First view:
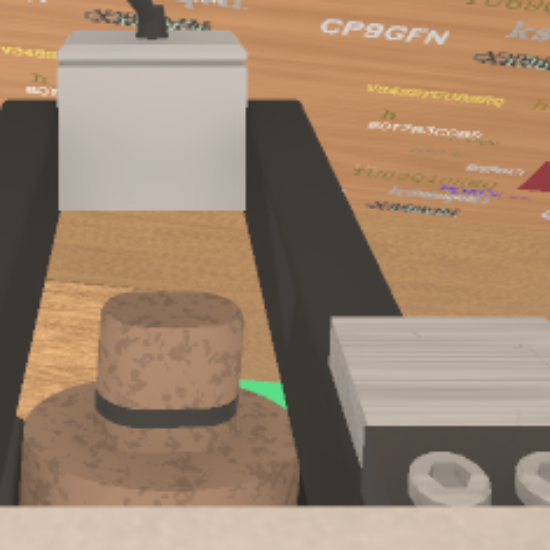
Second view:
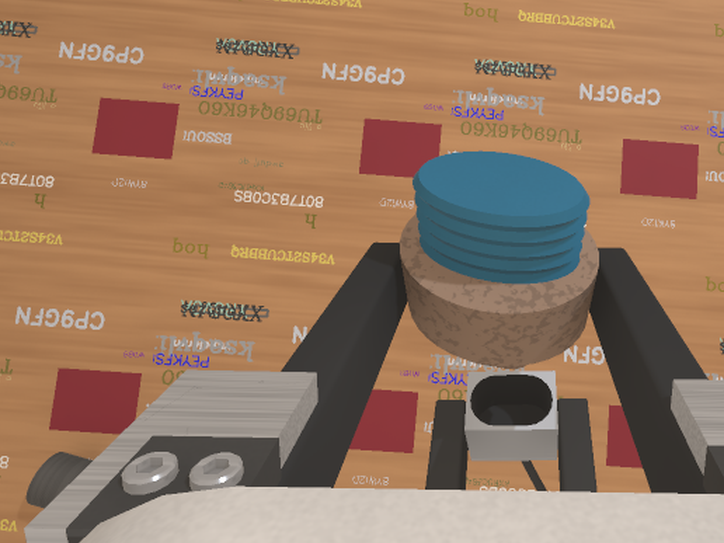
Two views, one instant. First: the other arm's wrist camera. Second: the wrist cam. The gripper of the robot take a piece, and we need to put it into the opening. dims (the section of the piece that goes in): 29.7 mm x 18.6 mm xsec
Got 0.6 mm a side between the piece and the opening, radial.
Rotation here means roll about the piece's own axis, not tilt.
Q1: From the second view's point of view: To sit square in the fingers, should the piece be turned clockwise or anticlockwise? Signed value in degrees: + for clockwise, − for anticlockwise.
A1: -10
